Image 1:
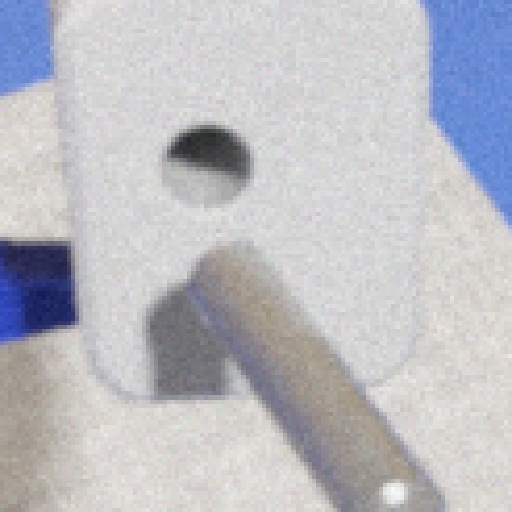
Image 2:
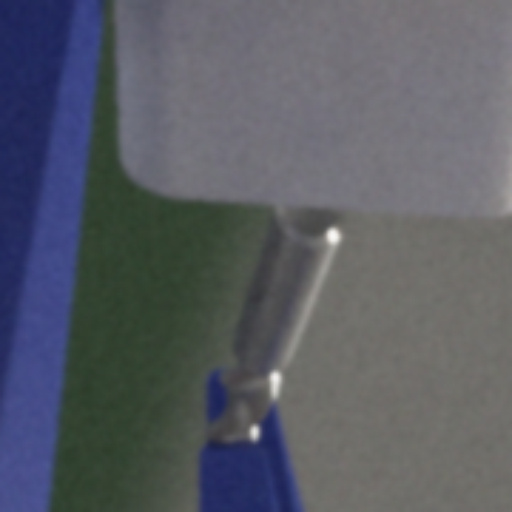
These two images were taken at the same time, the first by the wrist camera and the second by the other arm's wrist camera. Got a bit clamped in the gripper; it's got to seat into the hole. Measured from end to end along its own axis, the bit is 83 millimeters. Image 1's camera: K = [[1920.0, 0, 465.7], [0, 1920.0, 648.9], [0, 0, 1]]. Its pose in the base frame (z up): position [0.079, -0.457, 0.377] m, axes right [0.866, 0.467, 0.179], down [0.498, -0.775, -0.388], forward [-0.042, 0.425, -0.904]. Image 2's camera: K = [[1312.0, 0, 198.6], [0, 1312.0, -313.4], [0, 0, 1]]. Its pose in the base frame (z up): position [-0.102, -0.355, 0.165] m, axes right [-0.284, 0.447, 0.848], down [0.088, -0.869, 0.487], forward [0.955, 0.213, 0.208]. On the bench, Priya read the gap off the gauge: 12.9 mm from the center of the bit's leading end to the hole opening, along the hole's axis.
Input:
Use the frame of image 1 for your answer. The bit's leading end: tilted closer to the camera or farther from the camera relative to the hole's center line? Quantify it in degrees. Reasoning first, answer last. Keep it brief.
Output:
Leading end at (225, 275)
30 mm back along its center line: (366, 472)
If it were straight, that would be at (268, 442)
The difference has a component of 62.4 px farther from the camera
At about 11.19 px/mm, that's 62.4 / 11.19 = 5.6 mm
Its rear end leans asin(5.6 / 30) = 11° that way, so its leading end points closer to the camera
=> closer, 11°
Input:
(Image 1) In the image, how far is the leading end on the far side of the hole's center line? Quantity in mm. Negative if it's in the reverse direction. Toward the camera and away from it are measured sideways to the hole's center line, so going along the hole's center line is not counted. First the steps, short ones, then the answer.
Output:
Image 1: leading end at (225, 275), hole at (207, 170)
Image 2: leading end at (311, 209), hole at (359, 123)
Let g be the gap along the axis, d the offset away from image 1's camera, and s the offset to the right in image 1
s ≈ -0.8 mm
In image 1 it looks 9.0 mm out along the axis: 0.38 g + 0.93 d + 0.01 s = 9.0
In image 2 it looks 9.5 mm out along the axis: 0.72 g - 0.08 d - 0.69 s = 9.5
Solving: g = 12.9 mm, d = 4.4 mm
=> 4.4
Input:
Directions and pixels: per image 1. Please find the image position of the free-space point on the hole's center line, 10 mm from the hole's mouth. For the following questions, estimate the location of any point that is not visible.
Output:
(219, 213)
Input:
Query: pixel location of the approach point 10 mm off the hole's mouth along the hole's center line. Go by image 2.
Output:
(354, 192)
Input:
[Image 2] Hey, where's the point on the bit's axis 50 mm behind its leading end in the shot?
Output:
(247, 384)
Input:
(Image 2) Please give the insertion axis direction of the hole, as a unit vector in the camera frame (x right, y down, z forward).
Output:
[0.00, -0.90, -0.44]
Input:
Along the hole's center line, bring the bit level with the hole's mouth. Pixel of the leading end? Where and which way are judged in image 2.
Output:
(316, 120)
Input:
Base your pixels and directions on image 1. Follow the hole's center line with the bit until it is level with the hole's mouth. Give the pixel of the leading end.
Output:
(210, 216)
